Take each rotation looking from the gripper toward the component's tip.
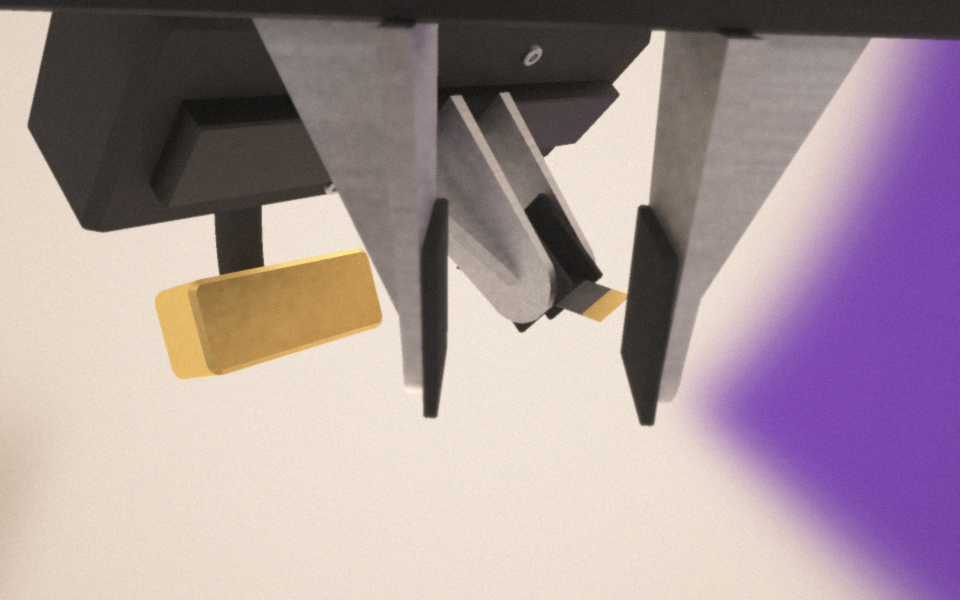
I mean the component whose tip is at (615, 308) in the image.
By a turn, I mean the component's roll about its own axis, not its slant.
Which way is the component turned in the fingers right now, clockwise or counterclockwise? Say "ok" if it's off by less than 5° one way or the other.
clockwise
